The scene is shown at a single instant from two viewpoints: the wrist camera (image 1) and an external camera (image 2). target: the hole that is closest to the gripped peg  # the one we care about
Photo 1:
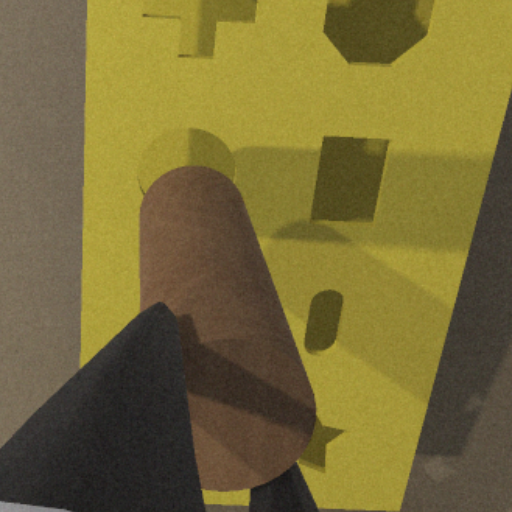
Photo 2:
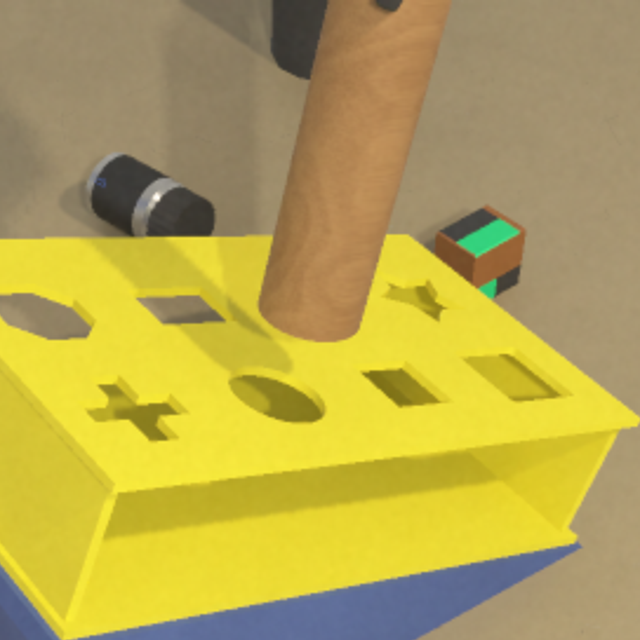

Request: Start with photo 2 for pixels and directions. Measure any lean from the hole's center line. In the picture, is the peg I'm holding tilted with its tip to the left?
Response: No
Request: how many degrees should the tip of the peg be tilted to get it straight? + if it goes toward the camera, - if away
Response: +6°
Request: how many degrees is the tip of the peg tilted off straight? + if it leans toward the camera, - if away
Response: -6°
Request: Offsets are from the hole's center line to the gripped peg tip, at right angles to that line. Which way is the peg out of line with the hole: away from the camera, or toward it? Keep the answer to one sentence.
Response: It is out of line away from the camera.
